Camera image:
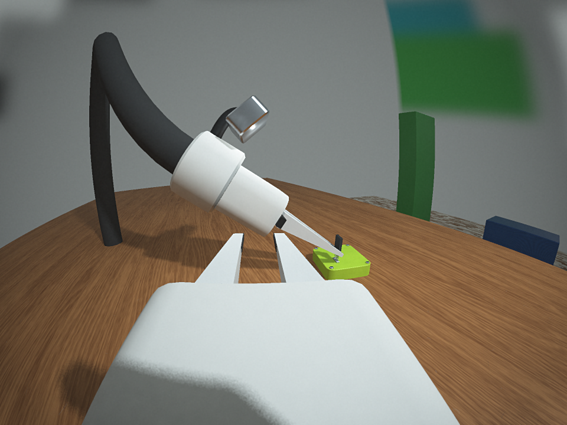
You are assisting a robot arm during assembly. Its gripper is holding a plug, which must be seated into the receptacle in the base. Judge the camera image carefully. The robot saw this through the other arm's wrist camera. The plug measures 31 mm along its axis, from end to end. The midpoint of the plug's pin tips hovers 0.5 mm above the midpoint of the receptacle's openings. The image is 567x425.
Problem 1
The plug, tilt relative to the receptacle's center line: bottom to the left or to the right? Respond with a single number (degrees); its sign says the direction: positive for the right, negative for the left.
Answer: -3

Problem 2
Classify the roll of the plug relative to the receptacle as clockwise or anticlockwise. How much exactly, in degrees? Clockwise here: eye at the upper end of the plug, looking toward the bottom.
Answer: Unclear from this view: somewhere between 14° clockwise and 41° anticlockwise. I'd look again from closer, or from another side.

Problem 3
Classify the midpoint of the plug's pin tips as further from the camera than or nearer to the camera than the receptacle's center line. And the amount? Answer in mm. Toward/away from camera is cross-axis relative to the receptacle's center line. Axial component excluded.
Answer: Unclear from this view: somewhere between 3.0 mm nearer and 10.0 mm further. I'd look again from closer, or from another side.
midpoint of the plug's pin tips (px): (336, 258)
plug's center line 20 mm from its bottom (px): (338, 244)
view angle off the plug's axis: 63°
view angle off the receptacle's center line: 65°
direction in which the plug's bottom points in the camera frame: [-0.03, 0.96, 0.29]
